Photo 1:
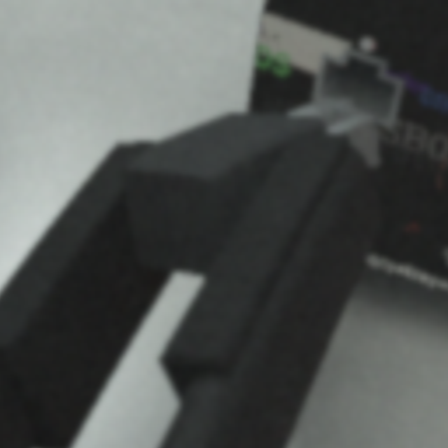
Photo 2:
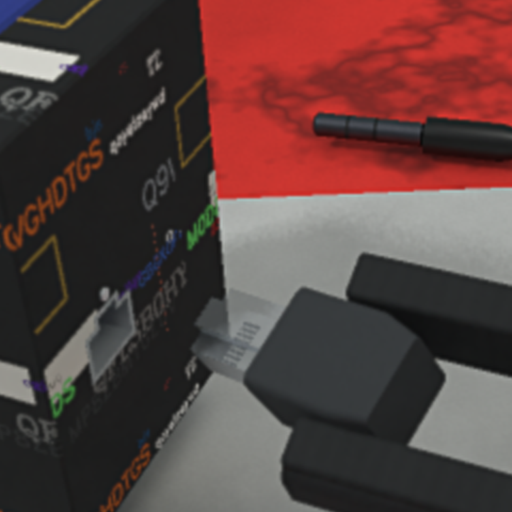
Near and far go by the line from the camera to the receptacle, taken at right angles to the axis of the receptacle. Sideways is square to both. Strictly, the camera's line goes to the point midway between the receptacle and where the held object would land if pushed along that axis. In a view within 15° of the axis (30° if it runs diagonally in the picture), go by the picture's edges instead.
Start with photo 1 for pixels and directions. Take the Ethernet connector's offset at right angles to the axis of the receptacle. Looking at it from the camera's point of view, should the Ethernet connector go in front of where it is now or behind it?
behind

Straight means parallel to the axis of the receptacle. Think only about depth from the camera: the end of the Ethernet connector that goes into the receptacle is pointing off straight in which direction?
Away from the camera

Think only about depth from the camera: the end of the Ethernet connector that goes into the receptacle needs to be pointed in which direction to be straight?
Toward the camera

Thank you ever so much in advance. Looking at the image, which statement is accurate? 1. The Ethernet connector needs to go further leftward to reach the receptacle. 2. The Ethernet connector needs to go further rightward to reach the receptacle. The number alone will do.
1

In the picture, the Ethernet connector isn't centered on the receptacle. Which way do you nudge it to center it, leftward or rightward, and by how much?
Leftward, 2.1 mm

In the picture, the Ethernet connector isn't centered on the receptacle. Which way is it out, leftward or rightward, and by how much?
Rightward, 2.1 mm

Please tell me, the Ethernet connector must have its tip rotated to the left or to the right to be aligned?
To the left.

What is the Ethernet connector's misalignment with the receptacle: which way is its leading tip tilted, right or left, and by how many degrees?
Right, 20 degrees

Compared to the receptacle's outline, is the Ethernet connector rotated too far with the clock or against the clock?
against
